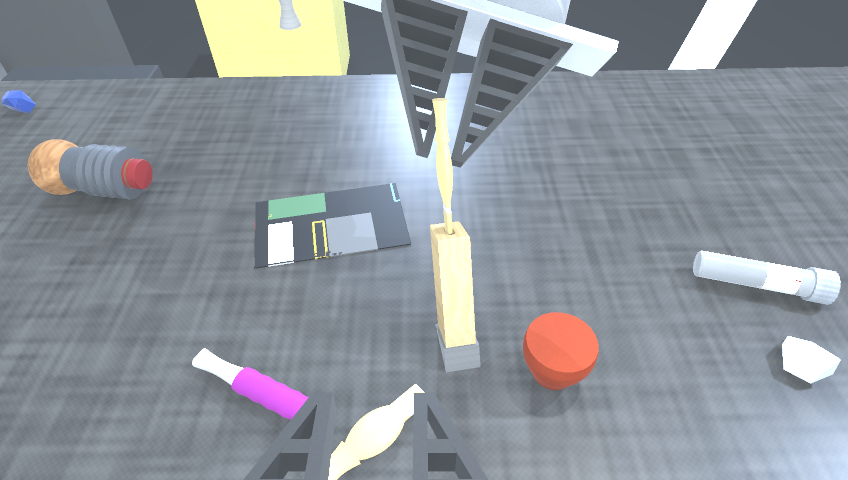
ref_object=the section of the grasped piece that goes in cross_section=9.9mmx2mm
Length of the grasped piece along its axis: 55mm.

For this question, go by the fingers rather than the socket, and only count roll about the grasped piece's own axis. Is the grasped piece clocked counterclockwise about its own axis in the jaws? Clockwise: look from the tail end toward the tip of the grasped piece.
Yes
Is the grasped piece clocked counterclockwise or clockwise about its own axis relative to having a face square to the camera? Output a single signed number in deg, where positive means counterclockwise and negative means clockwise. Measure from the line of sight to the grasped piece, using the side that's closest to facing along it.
9.5
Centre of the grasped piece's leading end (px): [448, 230]
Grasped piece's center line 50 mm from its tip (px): [440, 113]
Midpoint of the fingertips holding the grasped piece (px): [439, 158]
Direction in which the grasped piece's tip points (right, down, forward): [0.08, 0.93, 0.35]
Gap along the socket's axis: 0.2 mm
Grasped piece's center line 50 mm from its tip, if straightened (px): [440, 113]
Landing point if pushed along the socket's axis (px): [448, 230]
